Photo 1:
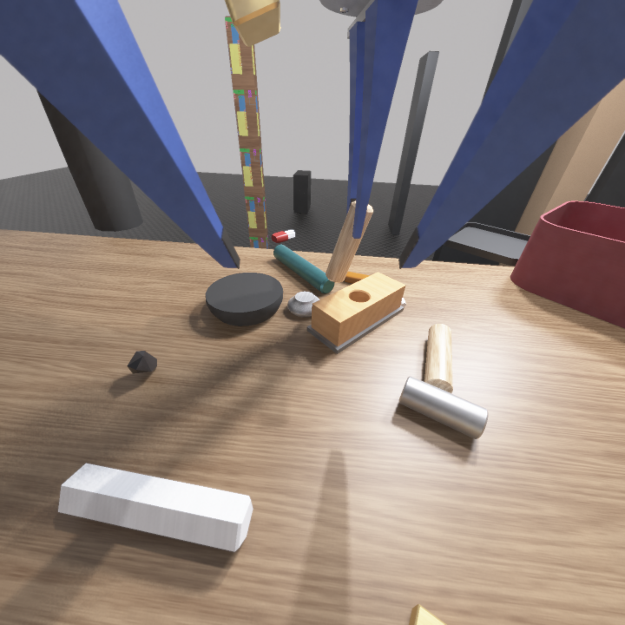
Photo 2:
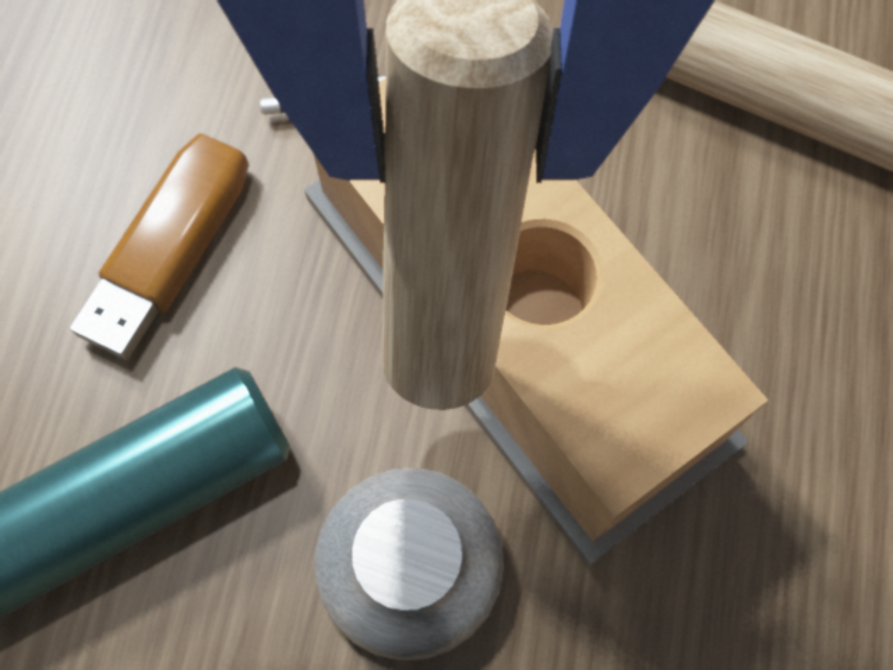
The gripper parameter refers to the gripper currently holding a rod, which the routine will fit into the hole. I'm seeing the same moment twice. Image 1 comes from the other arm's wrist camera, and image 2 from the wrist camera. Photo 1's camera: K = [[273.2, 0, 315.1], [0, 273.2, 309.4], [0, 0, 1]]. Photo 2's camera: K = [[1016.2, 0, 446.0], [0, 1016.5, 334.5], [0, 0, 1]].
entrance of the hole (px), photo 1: (359, 295)
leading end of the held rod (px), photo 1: (334, 278)
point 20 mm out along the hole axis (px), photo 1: (362, 275)
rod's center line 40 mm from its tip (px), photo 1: (349, 238)
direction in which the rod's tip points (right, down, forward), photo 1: [-0.29, 0.75, 0.59]
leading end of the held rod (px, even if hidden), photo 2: (438, 367)
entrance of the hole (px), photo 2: (543, 272)
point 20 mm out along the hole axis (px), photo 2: (555, 221)
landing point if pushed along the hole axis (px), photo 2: (438, 382)
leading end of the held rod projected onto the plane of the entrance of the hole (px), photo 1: (333, 285)
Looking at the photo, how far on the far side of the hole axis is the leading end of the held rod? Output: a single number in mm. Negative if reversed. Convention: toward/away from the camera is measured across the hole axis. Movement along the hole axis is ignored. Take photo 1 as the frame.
+12.9
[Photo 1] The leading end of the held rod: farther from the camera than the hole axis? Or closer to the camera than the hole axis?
farther
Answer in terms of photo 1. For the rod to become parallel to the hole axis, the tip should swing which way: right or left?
right
